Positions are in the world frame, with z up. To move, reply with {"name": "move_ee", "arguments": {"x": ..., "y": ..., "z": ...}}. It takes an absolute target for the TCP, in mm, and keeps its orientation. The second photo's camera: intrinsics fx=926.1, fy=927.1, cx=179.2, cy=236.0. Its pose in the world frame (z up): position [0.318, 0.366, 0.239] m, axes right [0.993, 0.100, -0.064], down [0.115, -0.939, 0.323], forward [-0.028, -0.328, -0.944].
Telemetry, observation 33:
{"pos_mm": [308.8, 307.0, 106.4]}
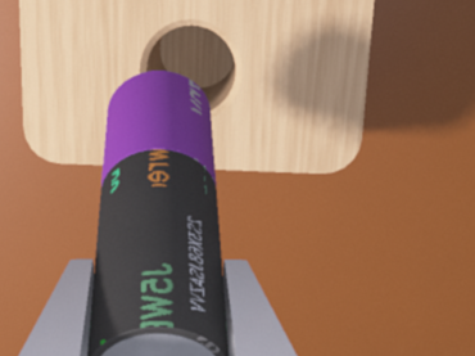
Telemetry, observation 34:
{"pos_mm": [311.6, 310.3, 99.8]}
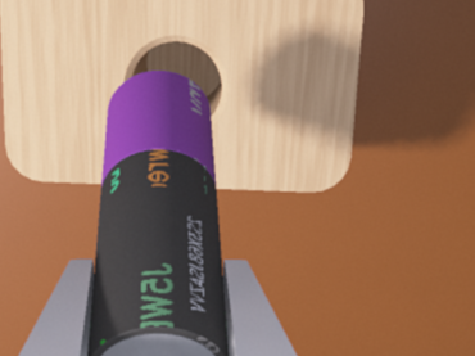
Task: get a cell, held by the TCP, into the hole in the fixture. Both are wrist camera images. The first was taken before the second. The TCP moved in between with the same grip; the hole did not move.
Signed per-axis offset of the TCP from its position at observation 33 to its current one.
[2.8, 3.3, -6.6]
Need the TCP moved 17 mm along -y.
{"name": "move_ee", "arguments": {"x": 311.6, "y": 293.3, "z": 99.8}}
